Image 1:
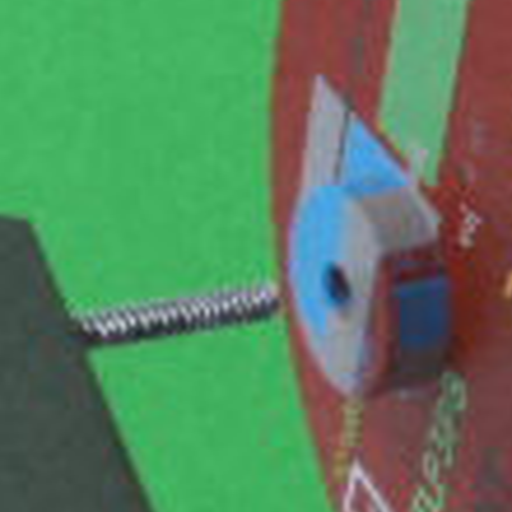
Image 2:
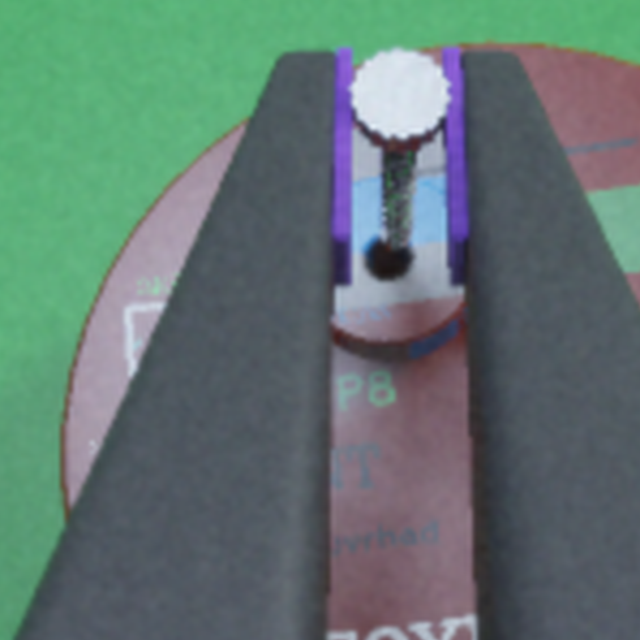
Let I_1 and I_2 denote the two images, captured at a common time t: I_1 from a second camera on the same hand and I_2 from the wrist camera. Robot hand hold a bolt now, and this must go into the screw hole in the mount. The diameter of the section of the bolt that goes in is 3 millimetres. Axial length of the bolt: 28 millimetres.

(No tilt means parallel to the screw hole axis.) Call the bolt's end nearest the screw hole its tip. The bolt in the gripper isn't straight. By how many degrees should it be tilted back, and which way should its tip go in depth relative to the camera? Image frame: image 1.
3°, tip toward the camera
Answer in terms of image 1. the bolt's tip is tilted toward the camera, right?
no
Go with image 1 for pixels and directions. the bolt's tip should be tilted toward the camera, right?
yes
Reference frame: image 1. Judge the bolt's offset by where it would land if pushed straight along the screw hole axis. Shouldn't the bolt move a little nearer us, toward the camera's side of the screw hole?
No
